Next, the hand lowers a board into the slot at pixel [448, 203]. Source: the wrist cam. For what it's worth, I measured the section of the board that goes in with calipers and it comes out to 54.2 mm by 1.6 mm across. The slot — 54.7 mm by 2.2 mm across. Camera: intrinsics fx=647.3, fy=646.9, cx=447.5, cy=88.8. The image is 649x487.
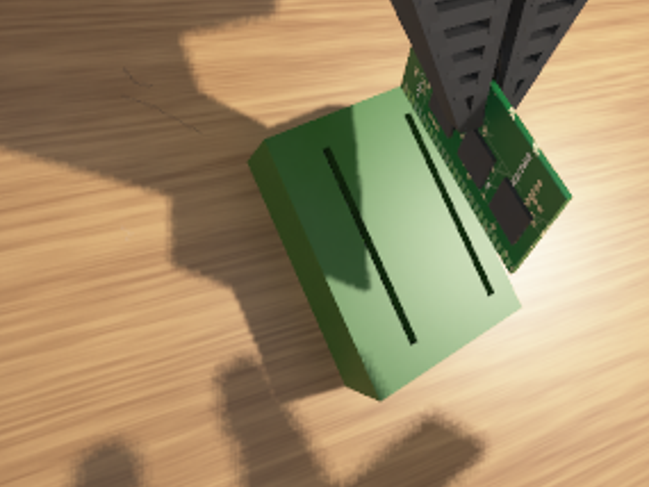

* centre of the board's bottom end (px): (453, 172)
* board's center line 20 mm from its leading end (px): (474, 125)
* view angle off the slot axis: 26 degrees
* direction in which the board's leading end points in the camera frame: [-0.21, 0.60, 0.77]
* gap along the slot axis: 26 mm
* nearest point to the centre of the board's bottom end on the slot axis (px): (493, 189)
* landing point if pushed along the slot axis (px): (413, 188)
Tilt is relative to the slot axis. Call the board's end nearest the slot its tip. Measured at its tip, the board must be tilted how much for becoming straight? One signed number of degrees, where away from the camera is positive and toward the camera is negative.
-3°
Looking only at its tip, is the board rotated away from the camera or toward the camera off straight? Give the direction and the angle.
Away from the camera, 3°
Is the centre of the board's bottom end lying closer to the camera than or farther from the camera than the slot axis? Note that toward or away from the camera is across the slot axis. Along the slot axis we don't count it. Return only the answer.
closer
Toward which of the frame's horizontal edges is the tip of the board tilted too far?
Toward the bottom edge
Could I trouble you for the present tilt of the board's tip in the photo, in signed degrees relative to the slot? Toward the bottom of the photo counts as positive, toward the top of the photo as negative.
+22°
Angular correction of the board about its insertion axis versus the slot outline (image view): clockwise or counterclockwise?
counterclockwise
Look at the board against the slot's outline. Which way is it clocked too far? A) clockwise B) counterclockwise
A
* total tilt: 22 degrees
